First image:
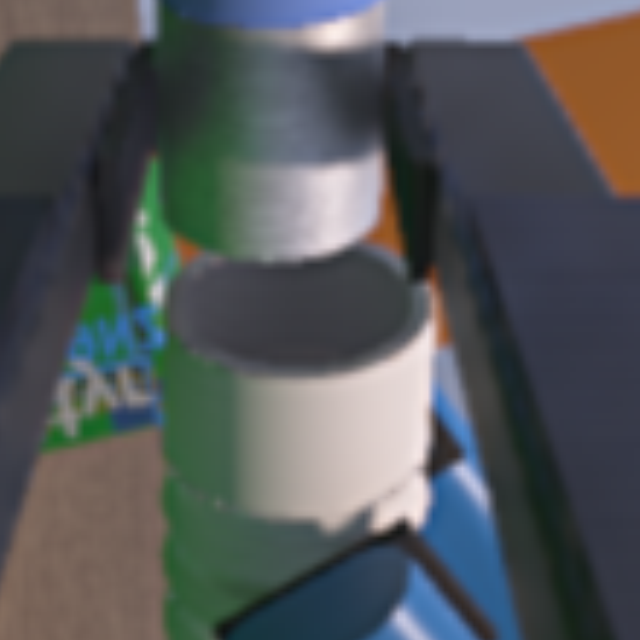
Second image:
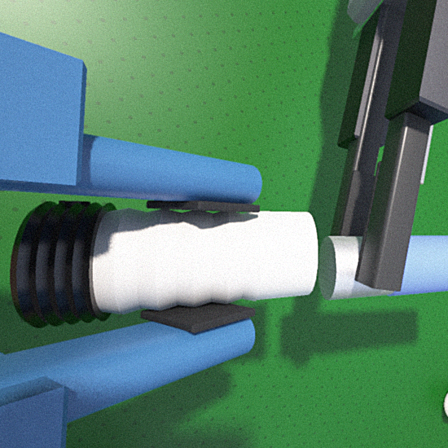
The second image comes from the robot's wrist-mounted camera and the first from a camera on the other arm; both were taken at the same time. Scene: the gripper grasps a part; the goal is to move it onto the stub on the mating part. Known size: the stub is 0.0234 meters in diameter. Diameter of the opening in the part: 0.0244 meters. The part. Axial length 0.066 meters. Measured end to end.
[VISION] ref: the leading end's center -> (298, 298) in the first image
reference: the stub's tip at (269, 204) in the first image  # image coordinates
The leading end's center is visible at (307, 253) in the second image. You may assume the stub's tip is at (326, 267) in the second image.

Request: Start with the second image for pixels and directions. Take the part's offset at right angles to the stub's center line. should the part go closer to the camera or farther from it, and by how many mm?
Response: farther from the camera, 3.8 mm
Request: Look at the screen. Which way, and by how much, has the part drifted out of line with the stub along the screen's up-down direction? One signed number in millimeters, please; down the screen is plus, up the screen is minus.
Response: -5.5 mm
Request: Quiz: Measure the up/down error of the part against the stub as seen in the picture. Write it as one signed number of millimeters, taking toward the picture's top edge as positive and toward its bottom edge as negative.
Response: +5.5 mm
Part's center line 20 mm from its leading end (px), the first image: (295, 455)
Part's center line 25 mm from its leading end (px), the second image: (226, 256)
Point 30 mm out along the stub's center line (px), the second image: (235, 271)
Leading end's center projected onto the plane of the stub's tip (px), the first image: (299, 231)
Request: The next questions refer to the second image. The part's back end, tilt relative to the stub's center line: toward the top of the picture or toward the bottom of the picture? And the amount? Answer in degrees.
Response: 1° down
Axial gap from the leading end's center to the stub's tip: 8.0 mm
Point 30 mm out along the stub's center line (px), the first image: (268, 440)
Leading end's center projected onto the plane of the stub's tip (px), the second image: (329, 252)
